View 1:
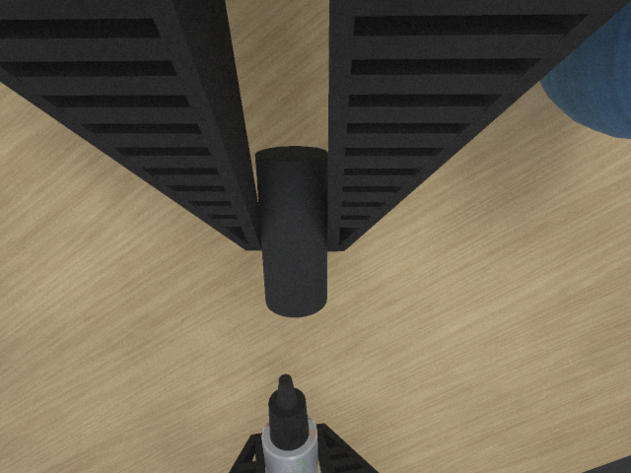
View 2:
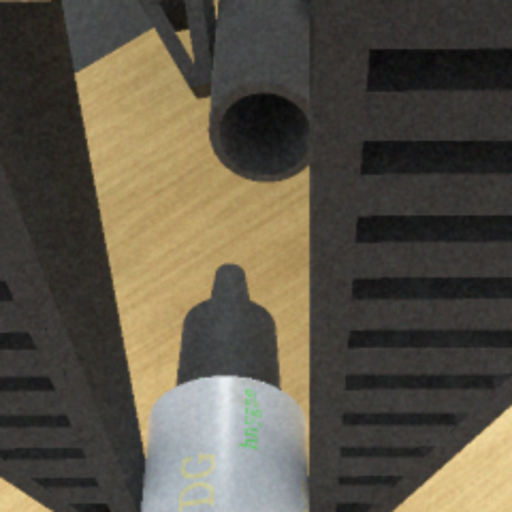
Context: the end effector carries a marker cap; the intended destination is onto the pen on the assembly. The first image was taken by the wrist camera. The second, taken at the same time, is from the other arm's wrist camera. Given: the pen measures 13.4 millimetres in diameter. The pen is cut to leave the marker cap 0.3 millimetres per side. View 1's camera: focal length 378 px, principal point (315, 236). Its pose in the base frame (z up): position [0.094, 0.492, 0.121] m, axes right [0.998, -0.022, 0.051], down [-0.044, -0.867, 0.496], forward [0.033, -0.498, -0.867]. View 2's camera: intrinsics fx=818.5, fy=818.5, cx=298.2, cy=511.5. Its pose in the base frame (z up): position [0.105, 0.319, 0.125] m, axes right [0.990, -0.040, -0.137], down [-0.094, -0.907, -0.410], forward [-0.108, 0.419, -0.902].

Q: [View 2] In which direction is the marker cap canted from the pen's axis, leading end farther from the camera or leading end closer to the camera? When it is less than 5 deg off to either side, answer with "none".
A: none
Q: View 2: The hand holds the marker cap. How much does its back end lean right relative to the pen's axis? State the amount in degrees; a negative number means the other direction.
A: 1
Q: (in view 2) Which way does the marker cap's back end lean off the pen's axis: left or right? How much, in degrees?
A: Right, 1 deg
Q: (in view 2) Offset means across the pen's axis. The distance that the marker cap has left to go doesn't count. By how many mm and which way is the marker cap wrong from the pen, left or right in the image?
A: 4.9 mm right
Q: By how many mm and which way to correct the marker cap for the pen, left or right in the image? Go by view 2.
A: 4.9 mm left
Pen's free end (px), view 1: (285, 378)
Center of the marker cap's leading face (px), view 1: (296, 299)
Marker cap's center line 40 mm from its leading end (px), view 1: (292, 158)
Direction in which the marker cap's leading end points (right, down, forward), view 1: [0.01, 0.91, 0.41]
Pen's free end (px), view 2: (230, 274)
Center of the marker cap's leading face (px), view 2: (265, 136)
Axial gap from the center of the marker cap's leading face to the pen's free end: 0.0289 m
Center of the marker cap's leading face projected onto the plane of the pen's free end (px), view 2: (267, 274)
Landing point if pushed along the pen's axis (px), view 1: (300, 376)
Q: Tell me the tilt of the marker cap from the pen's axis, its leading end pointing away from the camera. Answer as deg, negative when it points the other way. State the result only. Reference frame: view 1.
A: -1
